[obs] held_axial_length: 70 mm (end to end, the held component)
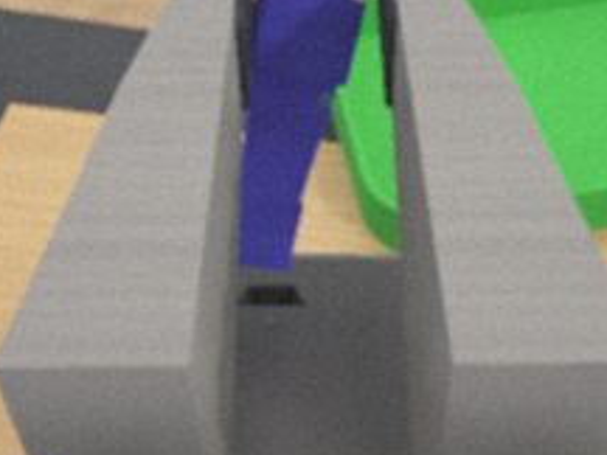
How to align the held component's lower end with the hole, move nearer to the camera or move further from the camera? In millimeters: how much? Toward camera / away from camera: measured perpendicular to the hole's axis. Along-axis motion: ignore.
Further, 2 mm
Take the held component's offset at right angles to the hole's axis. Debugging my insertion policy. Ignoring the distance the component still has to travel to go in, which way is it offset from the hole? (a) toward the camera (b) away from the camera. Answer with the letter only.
a
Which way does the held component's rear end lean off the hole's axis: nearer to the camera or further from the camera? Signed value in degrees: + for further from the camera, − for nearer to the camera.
17
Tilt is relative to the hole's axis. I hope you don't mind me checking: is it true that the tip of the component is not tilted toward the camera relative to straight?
No
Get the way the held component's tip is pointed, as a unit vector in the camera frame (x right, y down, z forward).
[-0.19, 0.90, 0.39]
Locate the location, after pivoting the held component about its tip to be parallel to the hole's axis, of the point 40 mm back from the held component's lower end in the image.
(238,77)
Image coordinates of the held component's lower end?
(254,261)
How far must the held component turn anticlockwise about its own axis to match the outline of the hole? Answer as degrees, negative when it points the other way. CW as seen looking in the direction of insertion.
-2
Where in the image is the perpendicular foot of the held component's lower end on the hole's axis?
(268,251)
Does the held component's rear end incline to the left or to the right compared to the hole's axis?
Right
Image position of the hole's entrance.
(271,295)
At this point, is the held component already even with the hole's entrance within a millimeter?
No
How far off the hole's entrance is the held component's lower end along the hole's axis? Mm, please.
12 mm
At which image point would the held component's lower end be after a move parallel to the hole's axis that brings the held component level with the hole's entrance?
(257,305)
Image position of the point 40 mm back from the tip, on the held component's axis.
(304,27)
